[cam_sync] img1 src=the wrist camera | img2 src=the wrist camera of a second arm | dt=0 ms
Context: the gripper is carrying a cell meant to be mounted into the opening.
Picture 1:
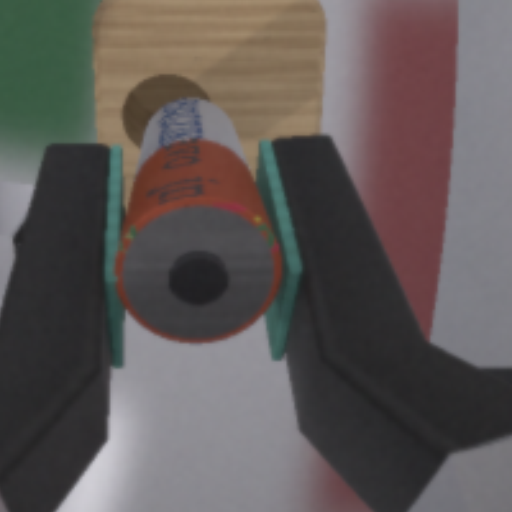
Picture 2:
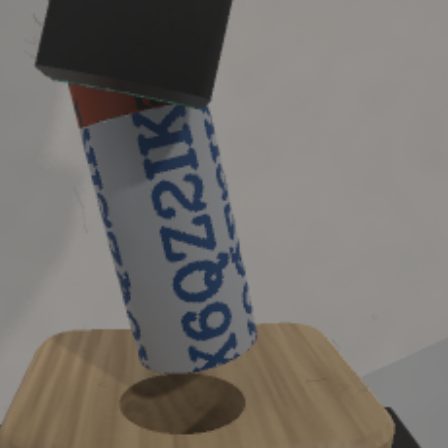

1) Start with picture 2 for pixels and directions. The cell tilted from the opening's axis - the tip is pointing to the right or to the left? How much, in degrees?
12° right

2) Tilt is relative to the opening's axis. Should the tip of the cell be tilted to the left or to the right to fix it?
The tip should be tilted to the left.

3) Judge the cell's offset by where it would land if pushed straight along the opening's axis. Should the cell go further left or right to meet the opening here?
left

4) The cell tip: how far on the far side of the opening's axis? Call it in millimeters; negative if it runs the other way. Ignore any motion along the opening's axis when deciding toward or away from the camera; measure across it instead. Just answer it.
3.7

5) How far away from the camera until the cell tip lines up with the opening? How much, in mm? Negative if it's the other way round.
-3.7
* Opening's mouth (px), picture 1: (167, 116)
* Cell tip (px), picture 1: (190, 142)
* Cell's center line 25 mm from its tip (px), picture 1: (193, 190)
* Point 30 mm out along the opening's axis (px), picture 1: (161, 213)
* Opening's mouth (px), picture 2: (182, 400)
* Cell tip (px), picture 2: (198, 347)
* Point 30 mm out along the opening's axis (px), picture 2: (178, 135)
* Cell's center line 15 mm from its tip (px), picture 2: (170, 226)
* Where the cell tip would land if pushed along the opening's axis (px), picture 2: (198, 386)
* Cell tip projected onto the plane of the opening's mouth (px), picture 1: (189, 129)

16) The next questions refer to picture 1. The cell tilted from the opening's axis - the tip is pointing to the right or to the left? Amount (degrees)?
0°

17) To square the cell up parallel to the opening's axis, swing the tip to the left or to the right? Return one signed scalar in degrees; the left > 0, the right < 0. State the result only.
0

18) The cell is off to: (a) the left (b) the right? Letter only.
b

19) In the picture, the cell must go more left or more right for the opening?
More left
